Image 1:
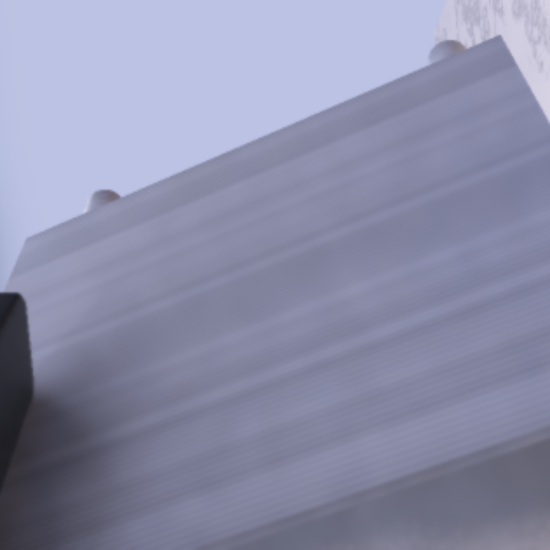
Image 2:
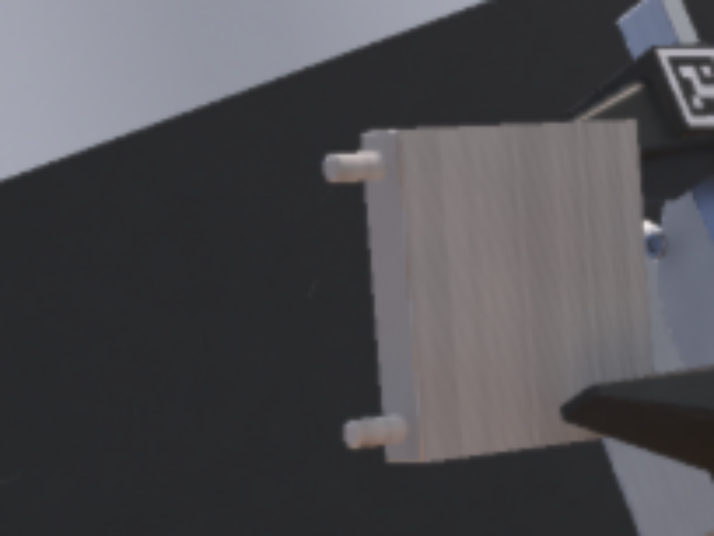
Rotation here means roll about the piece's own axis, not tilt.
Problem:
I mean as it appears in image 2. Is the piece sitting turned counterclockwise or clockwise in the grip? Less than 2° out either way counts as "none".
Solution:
clockwise
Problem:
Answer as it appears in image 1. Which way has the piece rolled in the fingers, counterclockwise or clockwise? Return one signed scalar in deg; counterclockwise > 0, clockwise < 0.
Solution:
+25
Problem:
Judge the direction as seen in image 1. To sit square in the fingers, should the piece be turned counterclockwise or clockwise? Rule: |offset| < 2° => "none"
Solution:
clockwise
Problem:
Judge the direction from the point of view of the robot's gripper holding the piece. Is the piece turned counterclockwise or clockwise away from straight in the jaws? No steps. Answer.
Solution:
counterclockwise
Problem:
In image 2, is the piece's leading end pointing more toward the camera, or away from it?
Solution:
toward
